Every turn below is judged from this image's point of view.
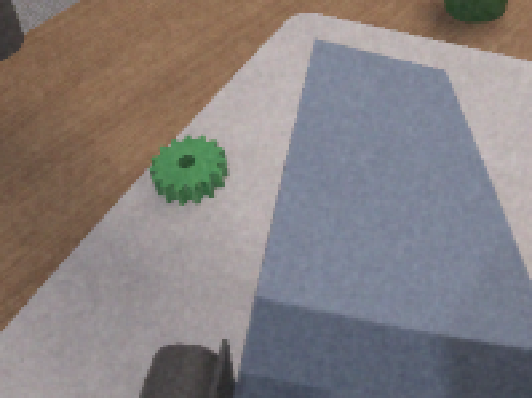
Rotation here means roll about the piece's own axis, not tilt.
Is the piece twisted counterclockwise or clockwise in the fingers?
Clockwise
